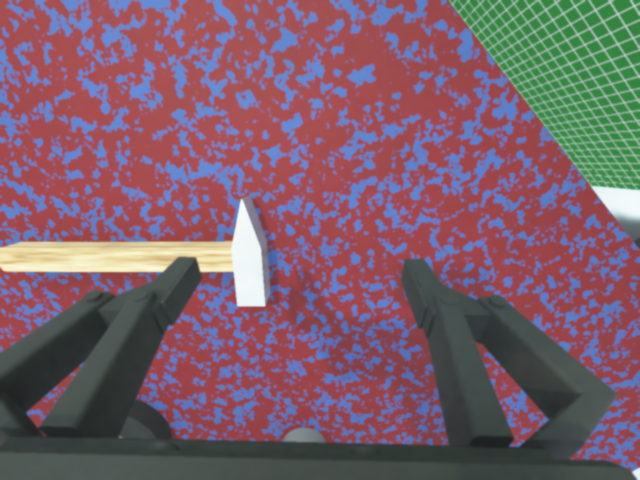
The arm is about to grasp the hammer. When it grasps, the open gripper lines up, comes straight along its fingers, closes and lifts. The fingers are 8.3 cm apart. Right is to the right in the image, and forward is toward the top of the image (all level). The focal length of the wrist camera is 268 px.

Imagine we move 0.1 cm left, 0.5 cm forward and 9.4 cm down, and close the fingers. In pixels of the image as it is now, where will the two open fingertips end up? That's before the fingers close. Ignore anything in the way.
[254, 214] and [366, 214]

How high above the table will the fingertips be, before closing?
0.7 cm

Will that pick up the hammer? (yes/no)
no
